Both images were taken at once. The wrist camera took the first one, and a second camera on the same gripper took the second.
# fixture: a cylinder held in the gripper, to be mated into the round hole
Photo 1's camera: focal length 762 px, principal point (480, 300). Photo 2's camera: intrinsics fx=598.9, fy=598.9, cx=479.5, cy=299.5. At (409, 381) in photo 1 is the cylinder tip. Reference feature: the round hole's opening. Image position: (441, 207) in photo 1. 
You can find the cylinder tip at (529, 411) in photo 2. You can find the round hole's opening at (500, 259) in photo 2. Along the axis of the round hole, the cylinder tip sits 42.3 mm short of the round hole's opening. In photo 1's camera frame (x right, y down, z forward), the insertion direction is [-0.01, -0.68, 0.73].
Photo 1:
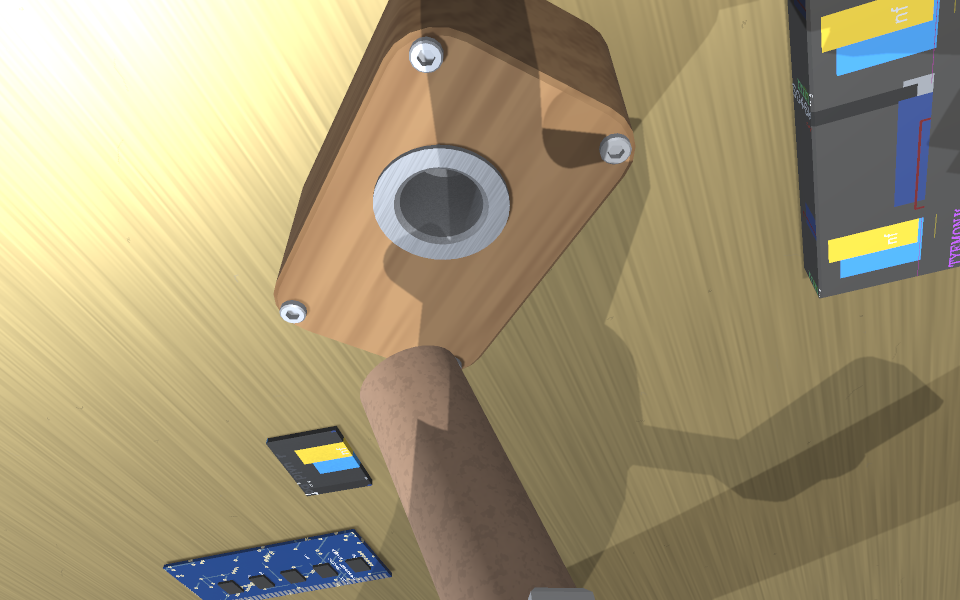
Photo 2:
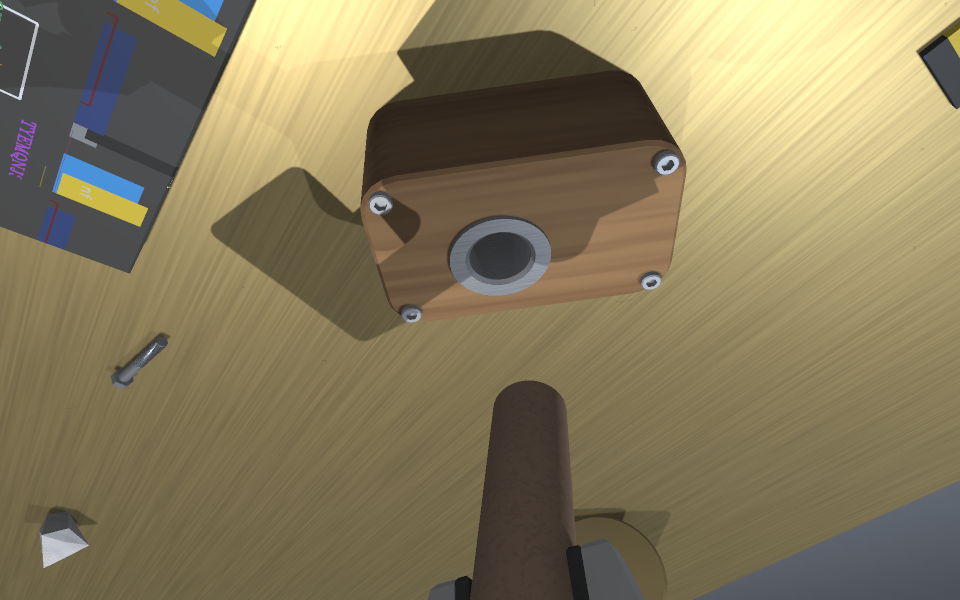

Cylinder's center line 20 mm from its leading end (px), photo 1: (464, 500)
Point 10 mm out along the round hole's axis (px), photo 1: (439, 241)
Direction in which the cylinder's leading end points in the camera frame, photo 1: [-0.40, -0.67, 0.62]
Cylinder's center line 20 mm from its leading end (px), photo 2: (528, 480)
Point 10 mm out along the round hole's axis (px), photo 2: (505, 288)
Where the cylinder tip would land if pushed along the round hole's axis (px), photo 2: (505, 268)
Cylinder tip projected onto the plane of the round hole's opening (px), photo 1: (423, 204)
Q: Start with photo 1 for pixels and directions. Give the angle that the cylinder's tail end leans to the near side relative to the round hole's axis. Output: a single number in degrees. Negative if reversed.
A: -2
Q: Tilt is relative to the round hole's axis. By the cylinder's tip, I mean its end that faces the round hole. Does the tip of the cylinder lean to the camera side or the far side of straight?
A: It leans to the camera side, by 2°.
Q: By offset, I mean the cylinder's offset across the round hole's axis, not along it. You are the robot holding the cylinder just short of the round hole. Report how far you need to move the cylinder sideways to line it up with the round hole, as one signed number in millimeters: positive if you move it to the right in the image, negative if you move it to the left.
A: +3.2 mm
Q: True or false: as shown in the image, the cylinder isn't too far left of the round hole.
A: False
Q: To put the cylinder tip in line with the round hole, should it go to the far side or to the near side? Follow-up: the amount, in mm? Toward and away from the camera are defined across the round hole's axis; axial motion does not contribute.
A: 0.5 mm to the far side
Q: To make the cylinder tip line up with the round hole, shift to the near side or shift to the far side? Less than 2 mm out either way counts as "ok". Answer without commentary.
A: ok
